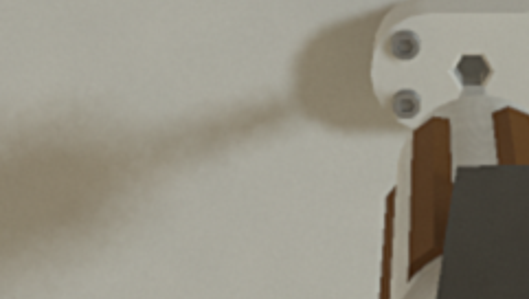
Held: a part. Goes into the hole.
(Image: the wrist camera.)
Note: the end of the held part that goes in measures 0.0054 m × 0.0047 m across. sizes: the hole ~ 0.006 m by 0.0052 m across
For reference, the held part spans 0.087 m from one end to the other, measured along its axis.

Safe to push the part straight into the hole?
Yes. It's lined up and straight, so push it straight in.

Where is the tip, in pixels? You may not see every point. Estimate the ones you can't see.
(474, 100)

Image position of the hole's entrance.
(471, 72)

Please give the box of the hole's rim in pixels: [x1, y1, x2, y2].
[454, 56, 489, 87]

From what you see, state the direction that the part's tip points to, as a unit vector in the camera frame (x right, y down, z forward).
[-0.01, -0.40, 0.91]

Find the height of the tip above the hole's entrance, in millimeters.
15.0 mm

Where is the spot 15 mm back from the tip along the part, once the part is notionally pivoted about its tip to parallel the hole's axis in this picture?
(476, 132)

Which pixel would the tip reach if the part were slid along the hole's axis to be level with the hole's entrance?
(471, 71)
